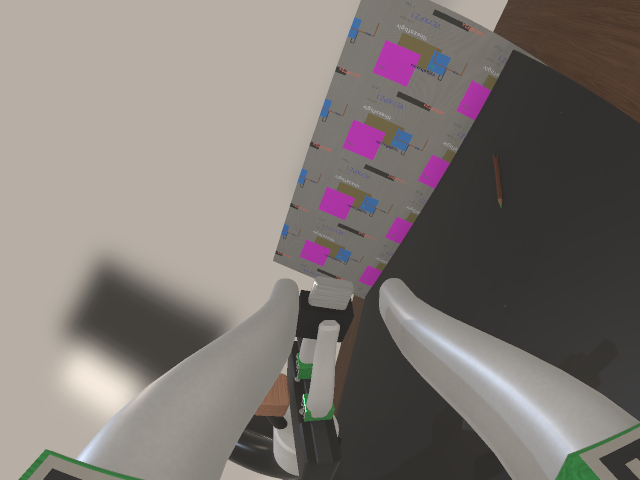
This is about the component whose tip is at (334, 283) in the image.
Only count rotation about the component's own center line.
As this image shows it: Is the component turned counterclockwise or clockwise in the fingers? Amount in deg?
clockwise, 6°

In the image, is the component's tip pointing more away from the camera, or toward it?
toward
